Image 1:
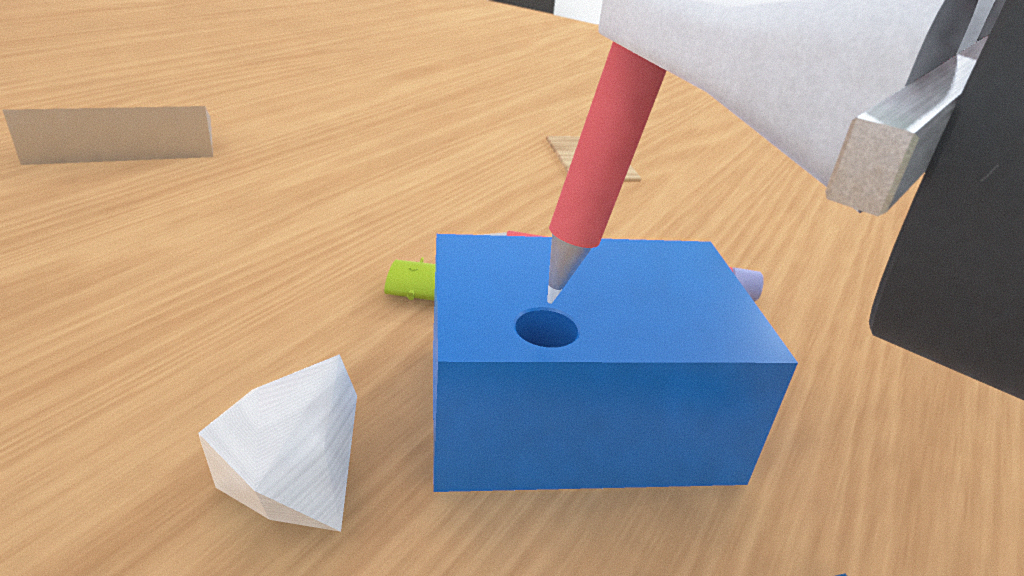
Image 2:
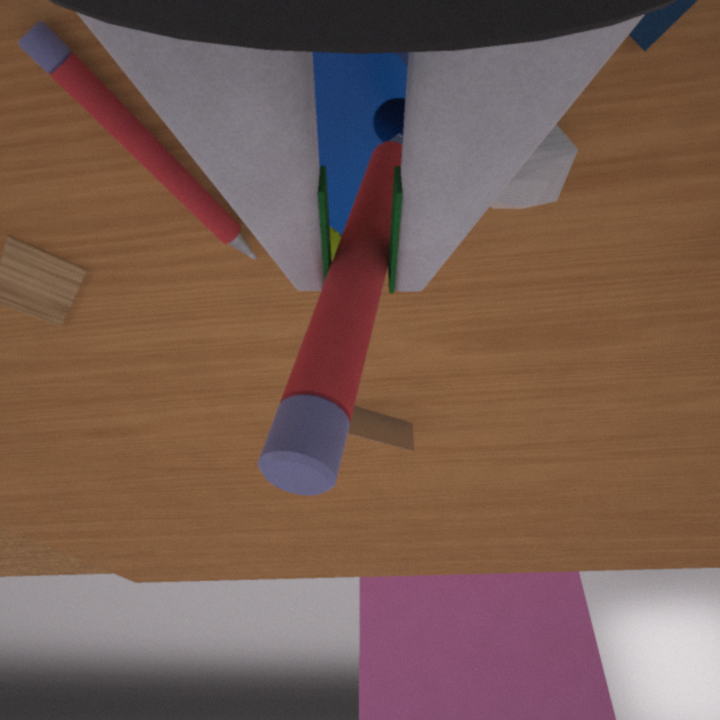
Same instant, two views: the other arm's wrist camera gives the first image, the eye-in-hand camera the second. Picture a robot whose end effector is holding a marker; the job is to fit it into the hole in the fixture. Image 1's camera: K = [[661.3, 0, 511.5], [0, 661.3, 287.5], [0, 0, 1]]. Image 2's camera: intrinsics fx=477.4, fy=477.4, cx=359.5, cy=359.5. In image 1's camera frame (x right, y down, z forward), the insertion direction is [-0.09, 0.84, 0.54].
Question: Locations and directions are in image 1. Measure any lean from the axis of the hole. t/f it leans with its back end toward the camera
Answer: false

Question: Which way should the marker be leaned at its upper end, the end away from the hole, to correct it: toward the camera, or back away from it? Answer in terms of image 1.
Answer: Toward the camera

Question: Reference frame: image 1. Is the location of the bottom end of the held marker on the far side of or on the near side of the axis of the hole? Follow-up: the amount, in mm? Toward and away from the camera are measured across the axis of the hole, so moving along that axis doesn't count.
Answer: 0 mm

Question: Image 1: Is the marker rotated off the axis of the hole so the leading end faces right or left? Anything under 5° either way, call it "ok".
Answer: left

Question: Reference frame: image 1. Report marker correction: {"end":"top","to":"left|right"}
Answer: {"end":"top","to":"left"}
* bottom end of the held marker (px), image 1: (549, 302)
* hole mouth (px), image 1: (546, 326)
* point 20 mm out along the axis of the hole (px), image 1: (556, 258)
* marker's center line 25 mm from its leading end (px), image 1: (583, 210)
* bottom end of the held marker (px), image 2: (399, 135)
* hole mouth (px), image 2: (397, 123)
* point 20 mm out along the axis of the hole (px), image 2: (400, 157)
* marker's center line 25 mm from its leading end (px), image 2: (388, 172)
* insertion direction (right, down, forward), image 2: [0.00, -0.81, 0.59]
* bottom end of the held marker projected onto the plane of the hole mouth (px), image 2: (398, 123)
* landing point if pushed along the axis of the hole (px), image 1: (546, 327)
